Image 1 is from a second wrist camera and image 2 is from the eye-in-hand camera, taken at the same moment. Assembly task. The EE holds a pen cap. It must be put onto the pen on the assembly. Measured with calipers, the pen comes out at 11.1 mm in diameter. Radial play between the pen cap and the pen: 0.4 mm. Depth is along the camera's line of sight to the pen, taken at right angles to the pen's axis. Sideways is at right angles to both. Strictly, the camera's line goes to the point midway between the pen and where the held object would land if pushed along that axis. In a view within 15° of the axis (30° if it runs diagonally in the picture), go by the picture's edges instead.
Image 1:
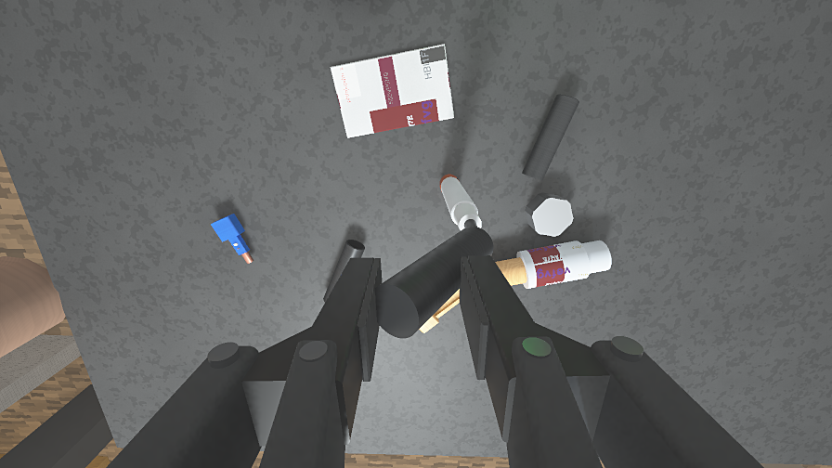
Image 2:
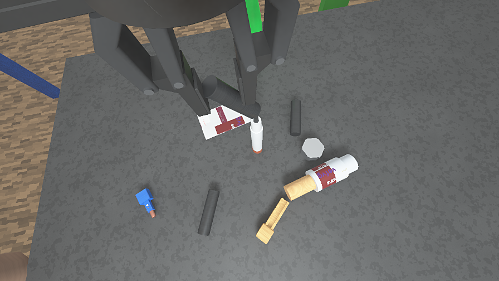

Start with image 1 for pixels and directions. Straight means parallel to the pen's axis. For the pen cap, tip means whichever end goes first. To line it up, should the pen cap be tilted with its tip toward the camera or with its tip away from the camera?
Tilt it 16.5° with its tip toward the camera.
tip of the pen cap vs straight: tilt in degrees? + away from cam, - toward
+16.5°
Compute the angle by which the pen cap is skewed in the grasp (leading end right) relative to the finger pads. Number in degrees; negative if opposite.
32.2
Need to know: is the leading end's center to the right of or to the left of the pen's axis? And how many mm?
left, 2 mm
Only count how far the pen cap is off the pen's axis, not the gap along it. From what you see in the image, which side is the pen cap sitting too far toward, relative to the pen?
The left
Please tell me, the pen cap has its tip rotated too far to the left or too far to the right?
Too far to the right.
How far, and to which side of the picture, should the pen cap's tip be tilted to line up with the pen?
28.0° to the left
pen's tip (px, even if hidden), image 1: [474, 233]
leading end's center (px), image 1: [474, 244]
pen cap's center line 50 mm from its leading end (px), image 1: [398, 307]
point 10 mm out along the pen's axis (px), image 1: [479, 242]
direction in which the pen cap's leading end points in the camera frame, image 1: [0.53, -0.29, 0.80]
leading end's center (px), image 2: [253, 110]
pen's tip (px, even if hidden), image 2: [255, 115]
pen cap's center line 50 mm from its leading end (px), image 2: [211, 87]
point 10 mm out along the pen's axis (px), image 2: [255, 109]
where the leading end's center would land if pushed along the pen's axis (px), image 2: [254, 116]
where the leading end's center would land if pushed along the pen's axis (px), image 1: [470, 234]
